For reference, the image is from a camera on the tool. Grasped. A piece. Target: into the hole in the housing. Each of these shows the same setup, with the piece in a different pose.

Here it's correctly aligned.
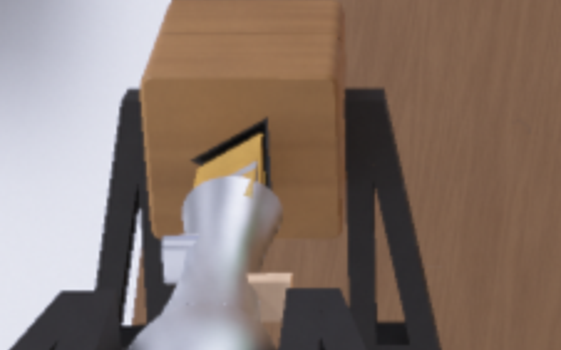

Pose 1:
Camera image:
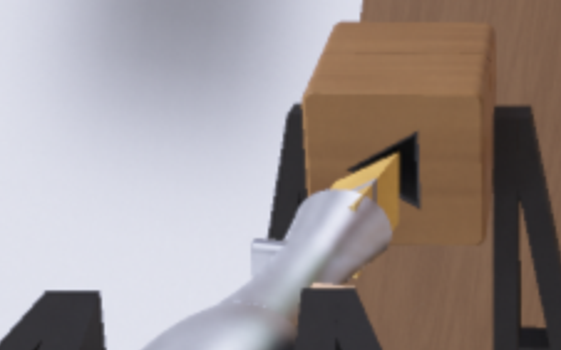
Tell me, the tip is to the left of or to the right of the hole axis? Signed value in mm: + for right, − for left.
-1.2
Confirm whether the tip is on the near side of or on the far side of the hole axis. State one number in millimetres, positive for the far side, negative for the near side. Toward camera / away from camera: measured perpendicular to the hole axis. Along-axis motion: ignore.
-3.8
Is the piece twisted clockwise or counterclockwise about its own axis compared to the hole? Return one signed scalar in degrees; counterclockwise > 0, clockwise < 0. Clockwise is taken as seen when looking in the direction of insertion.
-1
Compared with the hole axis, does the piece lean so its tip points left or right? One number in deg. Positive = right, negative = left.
+10
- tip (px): (378, 184)
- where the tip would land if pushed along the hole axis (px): (393, 134)
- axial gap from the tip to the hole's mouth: 13.9 mm
